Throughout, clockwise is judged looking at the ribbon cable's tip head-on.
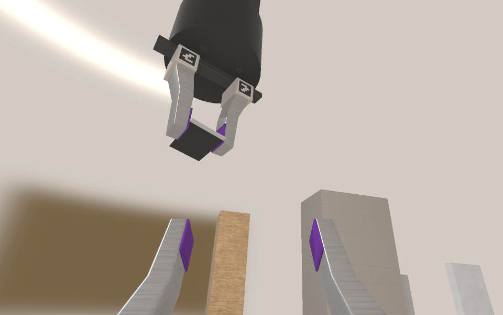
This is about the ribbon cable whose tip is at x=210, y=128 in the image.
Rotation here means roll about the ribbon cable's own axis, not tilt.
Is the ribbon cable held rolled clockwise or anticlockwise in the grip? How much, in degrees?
clockwise, 8.6°
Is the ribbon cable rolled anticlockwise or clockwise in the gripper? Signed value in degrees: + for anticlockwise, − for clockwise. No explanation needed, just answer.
-8.6
